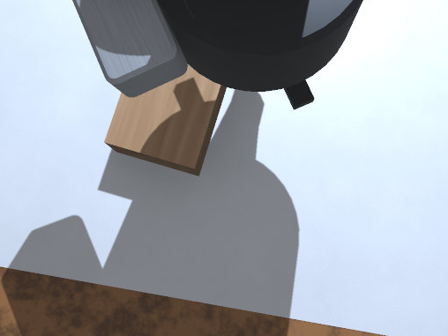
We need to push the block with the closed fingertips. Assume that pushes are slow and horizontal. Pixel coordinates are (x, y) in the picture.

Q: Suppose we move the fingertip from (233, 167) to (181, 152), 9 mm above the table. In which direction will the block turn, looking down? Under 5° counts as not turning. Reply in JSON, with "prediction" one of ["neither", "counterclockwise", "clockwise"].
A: {"prediction": "clockwise"}

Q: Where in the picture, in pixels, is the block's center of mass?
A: (170, 109)

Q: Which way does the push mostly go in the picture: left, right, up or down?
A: left
